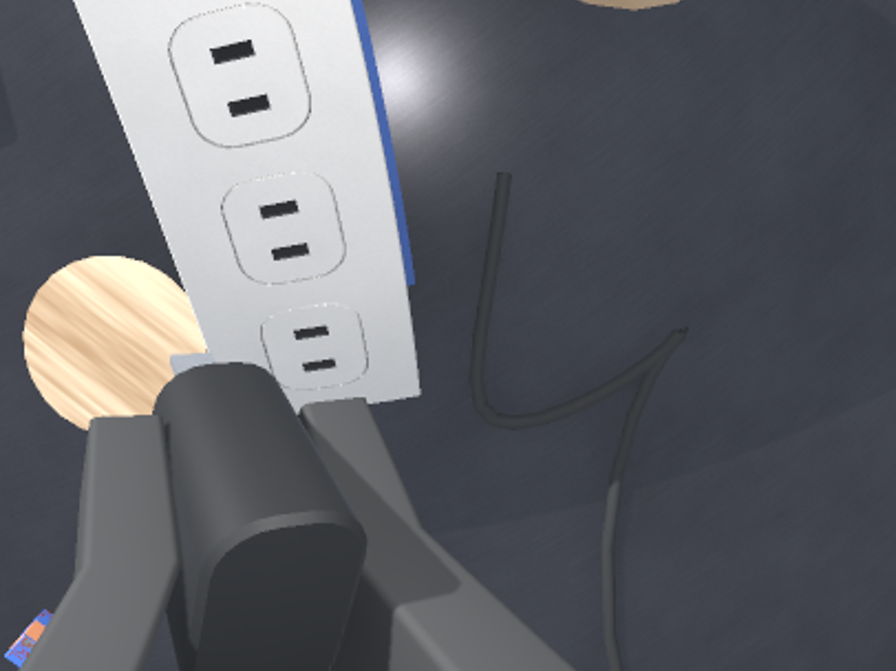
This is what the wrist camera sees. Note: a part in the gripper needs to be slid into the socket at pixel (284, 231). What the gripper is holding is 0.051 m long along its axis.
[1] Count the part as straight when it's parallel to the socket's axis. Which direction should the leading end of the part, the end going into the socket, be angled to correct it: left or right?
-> right
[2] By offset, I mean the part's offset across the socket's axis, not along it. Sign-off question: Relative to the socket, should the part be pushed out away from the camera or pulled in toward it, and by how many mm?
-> Out away from the camera, 19.9 mm
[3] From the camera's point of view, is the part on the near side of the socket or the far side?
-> The near side.
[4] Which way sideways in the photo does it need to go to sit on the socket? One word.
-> right
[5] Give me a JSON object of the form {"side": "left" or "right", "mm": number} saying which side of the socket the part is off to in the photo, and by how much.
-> {"side": "left", "mm": 15.5}
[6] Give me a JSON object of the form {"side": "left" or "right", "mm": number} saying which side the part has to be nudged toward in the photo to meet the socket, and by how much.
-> {"side": "right", "mm": 15.5}
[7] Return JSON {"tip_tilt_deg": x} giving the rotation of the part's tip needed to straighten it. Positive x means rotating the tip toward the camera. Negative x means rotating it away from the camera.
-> {"tip_tilt_deg": 20.6}
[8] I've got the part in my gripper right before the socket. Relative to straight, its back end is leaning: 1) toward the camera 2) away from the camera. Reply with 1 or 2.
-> 1
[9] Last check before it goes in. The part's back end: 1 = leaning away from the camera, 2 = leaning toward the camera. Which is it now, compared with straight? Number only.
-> 2
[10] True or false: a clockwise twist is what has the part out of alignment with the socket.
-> True
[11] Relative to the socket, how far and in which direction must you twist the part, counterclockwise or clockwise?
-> Twist it 19.7° counterclockwise.
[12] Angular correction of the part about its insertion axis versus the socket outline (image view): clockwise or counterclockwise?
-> counterclockwise
